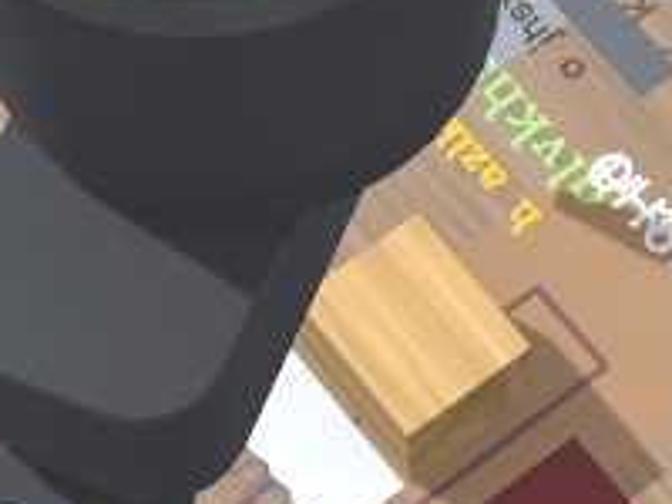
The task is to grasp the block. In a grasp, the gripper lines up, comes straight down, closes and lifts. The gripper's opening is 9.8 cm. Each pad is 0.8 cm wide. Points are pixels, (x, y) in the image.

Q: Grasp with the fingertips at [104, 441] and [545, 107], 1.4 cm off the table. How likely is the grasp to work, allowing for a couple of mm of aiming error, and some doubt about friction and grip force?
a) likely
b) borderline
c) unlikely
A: b
